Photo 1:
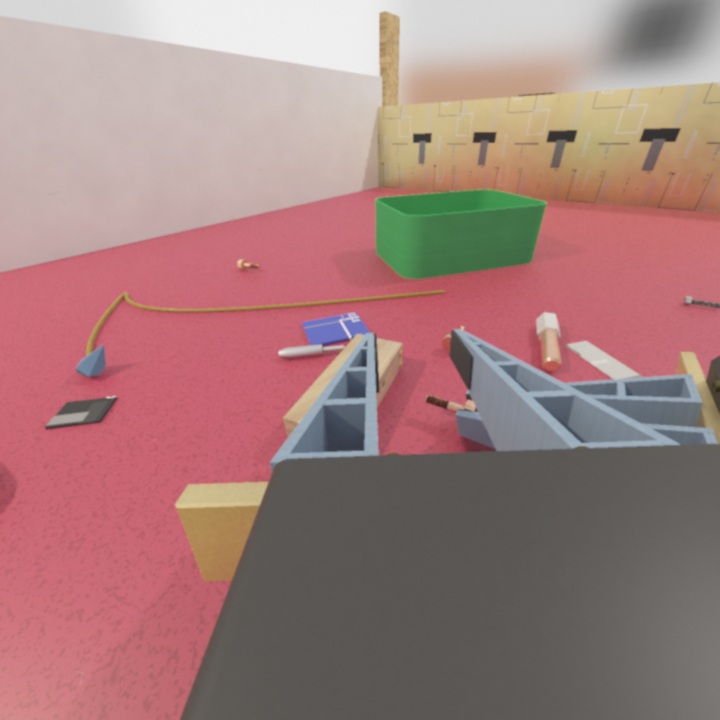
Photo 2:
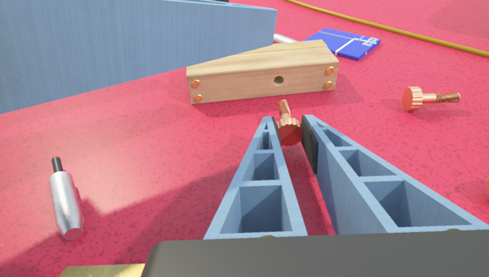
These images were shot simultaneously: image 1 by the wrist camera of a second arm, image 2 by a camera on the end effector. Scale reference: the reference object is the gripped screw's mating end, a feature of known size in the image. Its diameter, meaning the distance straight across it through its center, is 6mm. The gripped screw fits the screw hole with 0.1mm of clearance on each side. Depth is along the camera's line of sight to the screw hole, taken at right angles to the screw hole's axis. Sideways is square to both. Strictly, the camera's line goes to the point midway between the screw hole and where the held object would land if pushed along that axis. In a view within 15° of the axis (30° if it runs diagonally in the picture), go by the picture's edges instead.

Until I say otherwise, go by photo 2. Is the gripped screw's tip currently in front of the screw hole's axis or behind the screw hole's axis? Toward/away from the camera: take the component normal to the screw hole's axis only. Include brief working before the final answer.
Photo 2: tip at [282, 103], screw hole at [278, 80]
Photo 1: tip at [426, 398], screw hole at [383, 384]
Let g be the gap along the axis, d the offset away from photo 2's camera, and s the offset to the right in photo 2
s ≈ -3.2 mm
In photo 2 it looks 12.7 mm out along the axis: 0.51 g + 0.86 d + 0.01 s = 12.7
In photo 1 it looks 28.0 mm out along the axis: 0.96 g + 0.25 d + 0.13 s = 28.0
Solving: g = 30.4 mm, d = -3.3 mm
Answer: In front
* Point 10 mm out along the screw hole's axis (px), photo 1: [397, 388]
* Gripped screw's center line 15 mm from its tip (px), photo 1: [450, 406]
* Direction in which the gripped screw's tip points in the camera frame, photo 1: [-0.87, -0.27, 0.42]
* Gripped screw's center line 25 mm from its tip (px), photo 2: [288, 130]
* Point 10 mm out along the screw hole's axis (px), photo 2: [282, 88]
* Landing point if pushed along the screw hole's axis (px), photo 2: [272, 79]
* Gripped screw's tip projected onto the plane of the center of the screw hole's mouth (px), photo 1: [381, 386]
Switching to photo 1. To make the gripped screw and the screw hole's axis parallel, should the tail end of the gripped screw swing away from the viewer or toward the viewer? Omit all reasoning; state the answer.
Away
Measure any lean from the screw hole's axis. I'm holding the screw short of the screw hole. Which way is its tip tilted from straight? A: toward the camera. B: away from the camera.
B
